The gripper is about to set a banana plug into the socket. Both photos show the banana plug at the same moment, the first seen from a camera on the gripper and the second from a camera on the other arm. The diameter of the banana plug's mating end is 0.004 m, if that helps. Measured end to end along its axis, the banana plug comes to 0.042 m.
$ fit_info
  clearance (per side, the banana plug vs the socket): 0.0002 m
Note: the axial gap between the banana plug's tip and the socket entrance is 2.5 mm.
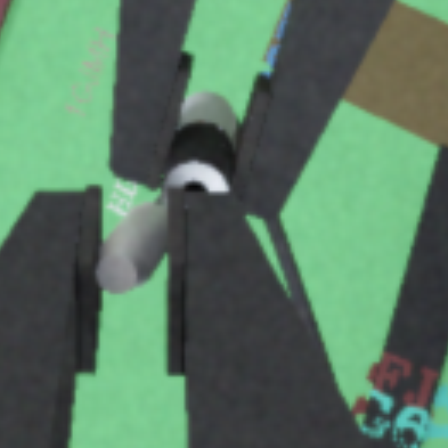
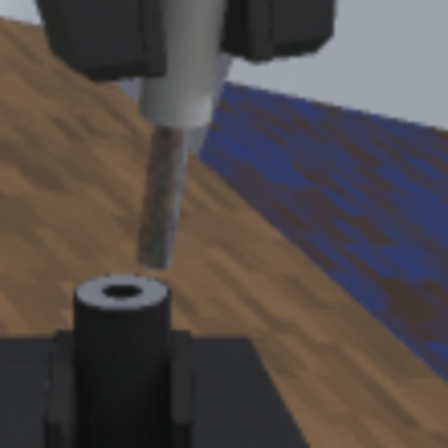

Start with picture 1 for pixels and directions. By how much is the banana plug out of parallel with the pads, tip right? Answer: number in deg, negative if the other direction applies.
9.0
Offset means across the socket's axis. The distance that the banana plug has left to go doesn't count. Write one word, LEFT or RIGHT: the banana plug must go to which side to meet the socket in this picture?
RIGHT
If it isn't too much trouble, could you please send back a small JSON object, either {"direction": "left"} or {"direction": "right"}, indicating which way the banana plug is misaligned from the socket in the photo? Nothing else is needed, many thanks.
{"direction": "left"}
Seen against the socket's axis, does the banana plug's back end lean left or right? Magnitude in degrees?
6.3 degrees left
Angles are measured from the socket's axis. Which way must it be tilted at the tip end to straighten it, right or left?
left
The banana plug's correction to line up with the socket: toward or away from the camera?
Toward
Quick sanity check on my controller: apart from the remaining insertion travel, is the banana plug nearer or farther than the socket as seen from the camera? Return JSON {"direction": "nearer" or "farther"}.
{"direction": "farther"}
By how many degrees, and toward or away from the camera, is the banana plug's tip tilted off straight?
7.7 degrees, away from the camera.
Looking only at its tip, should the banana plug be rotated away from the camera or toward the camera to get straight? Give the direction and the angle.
Toward the camera, 7.7°
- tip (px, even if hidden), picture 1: (170,201)
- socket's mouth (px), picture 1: (194,193)
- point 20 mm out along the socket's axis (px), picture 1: (186,245)
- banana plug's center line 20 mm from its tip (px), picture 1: (147,232)
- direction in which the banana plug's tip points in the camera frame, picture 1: [0.17, -0.05, 0.98]
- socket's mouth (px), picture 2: (121,291)
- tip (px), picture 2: (152,265)
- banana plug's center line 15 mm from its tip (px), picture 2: (170,140)
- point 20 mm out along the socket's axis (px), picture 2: (120,114)
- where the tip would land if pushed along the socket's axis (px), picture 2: (152,287)
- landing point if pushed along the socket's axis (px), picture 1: (171,195)
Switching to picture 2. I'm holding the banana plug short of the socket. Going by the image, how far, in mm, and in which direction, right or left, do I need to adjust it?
3.4 mm, left
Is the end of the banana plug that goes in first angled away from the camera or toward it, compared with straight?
away
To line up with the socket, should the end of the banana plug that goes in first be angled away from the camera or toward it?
toward
